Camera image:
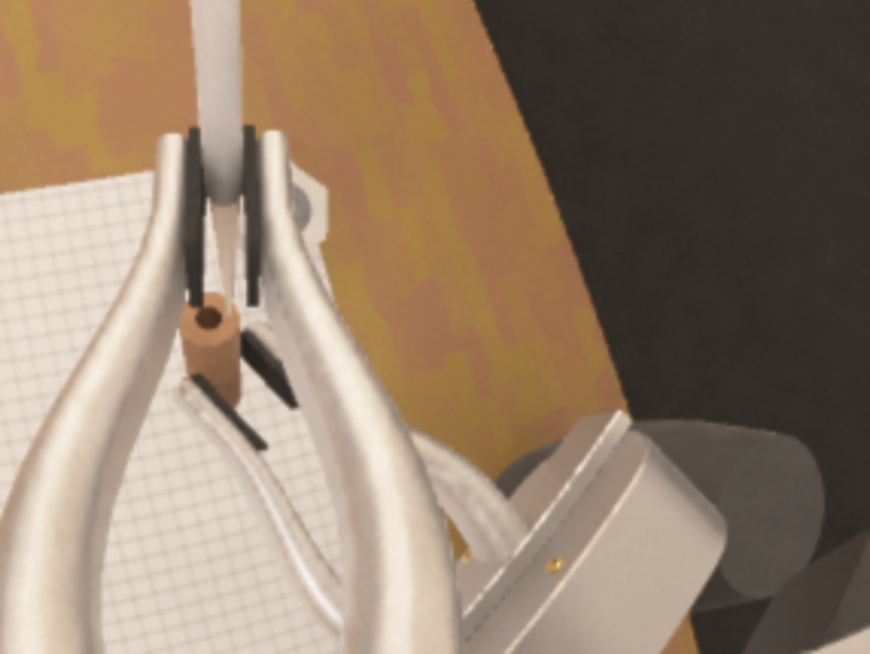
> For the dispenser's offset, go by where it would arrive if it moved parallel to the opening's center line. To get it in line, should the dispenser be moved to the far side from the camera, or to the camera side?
To the far side from the camera, 5.6 mm.
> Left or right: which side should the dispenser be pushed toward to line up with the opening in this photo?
left
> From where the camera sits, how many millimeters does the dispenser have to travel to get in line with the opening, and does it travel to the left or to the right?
4.4 mm, to the left
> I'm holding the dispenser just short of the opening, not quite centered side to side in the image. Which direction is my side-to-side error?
Rightward.
